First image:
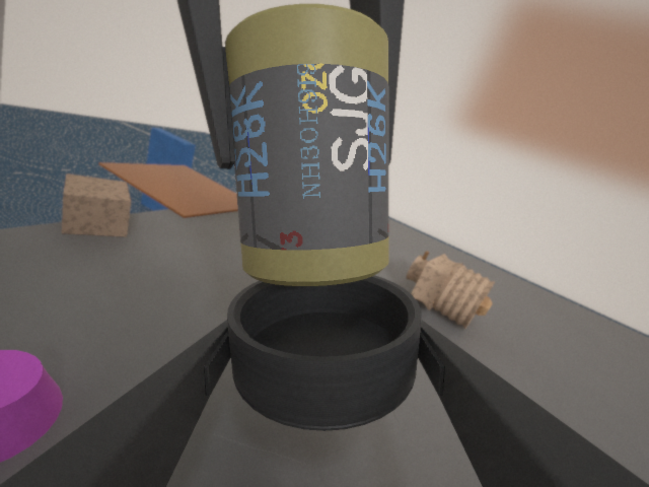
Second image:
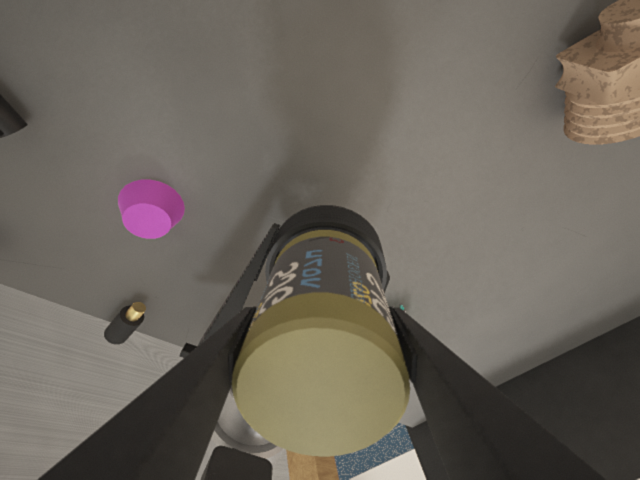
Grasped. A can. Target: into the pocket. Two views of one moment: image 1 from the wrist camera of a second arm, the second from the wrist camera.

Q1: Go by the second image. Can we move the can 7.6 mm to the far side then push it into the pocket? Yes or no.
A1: No. Swing the can's back end 7° to the far side, pivoting on its leading end. Then make that move, and push it straight in.
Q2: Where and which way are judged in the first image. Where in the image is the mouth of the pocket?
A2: (324, 302)
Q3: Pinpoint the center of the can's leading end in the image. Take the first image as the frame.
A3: (316, 266)
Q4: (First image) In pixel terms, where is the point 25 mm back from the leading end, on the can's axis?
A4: (313, 199)
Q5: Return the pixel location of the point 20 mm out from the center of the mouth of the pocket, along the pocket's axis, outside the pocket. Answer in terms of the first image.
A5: (324, 250)
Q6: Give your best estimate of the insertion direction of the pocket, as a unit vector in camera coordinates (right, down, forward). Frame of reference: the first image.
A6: [0.00, 0.96, 0.28]
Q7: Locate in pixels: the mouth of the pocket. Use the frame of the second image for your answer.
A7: (325, 276)
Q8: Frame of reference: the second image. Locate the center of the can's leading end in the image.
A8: (325, 277)
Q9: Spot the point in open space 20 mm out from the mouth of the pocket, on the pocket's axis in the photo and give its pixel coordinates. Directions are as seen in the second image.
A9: (324, 299)
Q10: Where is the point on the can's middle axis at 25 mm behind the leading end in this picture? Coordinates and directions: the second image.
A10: (324, 303)
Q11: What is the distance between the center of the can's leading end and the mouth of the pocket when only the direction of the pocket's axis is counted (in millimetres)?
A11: 11.5
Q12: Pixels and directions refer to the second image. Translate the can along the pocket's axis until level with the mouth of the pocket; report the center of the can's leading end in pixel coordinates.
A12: (325, 265)
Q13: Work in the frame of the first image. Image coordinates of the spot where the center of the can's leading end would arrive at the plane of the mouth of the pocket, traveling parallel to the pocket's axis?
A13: (316, 293)
